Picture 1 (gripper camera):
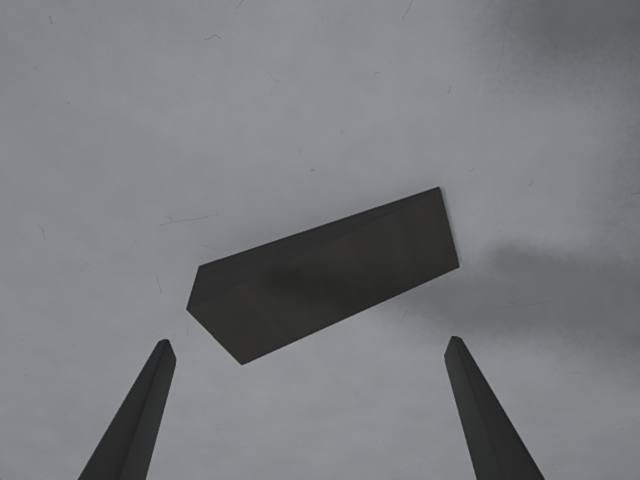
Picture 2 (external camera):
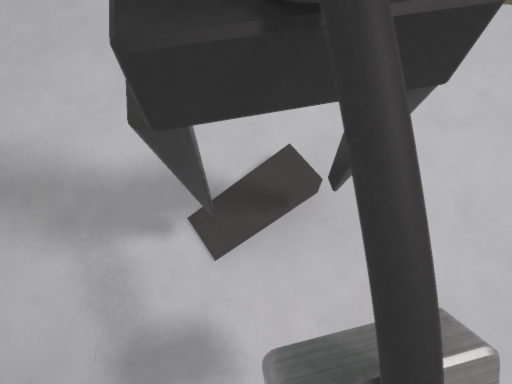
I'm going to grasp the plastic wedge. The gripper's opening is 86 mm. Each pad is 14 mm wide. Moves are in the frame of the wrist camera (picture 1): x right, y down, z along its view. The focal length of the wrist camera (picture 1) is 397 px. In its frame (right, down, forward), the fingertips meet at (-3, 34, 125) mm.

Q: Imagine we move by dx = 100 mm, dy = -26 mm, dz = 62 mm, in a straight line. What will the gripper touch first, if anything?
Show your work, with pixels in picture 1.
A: Path of the gripper's tip: (311, 347) to (528, 256)
Height above the table: 60 mm to -1 mm
After 103 mm, a finger hits the plastic wedge at (403, 275).
Answer: The plastic wedge

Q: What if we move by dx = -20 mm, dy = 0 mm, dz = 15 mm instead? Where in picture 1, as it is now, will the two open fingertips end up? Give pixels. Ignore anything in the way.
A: (130, 337) and (376, 335)

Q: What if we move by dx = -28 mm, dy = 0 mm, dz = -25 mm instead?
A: (20, 377) and (366, 372)

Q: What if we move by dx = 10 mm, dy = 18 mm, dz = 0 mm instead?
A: (205, 406) and (479, 402)

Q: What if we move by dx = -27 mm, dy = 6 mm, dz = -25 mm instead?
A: (25, 399) and (370, 394)

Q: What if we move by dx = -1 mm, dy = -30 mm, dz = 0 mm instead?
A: (169, 251) and (443, 250)

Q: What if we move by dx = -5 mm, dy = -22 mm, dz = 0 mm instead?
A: (157, 279) and (432, 277)

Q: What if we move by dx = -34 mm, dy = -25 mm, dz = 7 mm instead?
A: (76, 268) and (337, 266)
